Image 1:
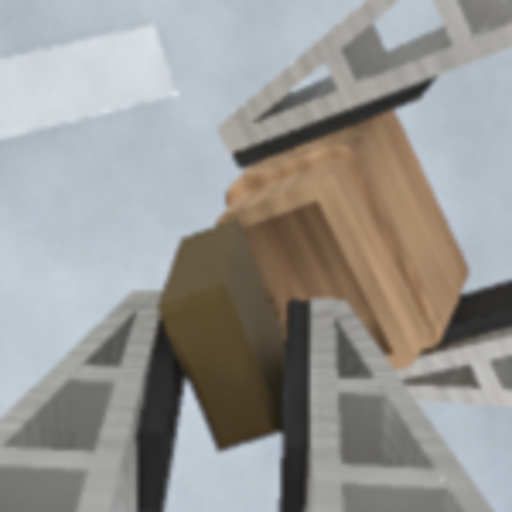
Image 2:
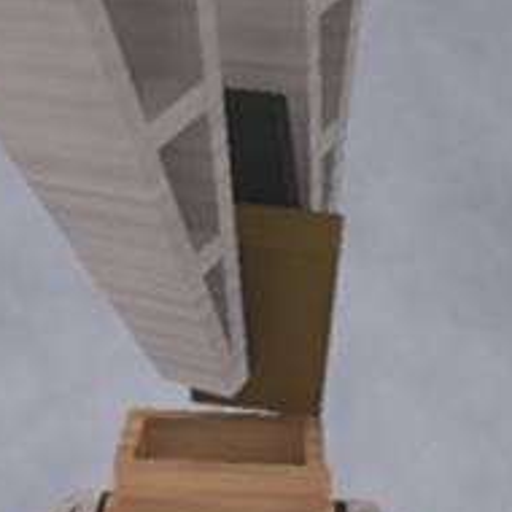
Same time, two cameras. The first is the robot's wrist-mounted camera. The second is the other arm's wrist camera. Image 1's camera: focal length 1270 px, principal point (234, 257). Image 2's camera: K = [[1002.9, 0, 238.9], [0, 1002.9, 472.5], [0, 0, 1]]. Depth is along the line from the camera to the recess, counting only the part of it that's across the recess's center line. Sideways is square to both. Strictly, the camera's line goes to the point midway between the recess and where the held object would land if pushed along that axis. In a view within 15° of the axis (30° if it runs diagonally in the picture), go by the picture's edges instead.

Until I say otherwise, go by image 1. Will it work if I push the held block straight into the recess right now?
No. Tilt the held block's tail end 9° left and 17° farther from the camera, pivoting on its leading end. Turn it 6° counterclockwise, as seen from its tail end. Move the held block 7.3 mm right and 4.5 mm closer to the camera. Then slide it straight in.

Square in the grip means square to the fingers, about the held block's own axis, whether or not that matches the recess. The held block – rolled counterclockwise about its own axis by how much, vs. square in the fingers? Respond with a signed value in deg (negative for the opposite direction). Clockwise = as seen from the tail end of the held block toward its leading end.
23
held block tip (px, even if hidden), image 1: (235, 289)
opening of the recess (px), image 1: (314, 291)
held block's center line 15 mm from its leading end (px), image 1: (227, 334)
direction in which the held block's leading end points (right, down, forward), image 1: [0.05, -0.28, 0.96]
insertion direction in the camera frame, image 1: [0.35, -0.41, 0.84]
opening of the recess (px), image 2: (222, 440)
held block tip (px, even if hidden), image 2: (258, 395)
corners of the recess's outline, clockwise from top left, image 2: (144, 416), (305, 422), (307, 466), (132, 459)
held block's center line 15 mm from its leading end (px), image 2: (263, 299)
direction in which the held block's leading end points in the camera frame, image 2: [-0.02, 0.65, 0.76]
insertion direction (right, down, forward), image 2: [-0.02, 0.86, 0.50]
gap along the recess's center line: 2.3 mm
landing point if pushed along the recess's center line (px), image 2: (258, 412)
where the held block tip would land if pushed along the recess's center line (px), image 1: (242, 280)

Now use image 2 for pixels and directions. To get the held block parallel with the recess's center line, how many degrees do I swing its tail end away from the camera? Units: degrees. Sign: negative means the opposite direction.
20

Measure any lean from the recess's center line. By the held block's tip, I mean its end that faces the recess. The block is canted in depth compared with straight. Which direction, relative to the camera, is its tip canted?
Away from the camera
